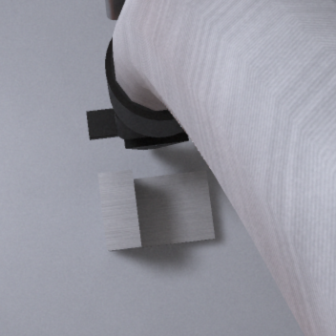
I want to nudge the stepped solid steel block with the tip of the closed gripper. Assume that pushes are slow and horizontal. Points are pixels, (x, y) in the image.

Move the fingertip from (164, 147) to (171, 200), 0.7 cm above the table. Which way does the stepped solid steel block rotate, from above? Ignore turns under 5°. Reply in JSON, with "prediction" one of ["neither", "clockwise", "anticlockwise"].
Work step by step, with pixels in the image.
In the image, it goes mostly down.
The center of mass is at (139, 211).
The push's line passes right of the center of mass.
Pushing down, right of the center of mass, turns it clockwise.
Answer: {"prediction": "clockwise"}
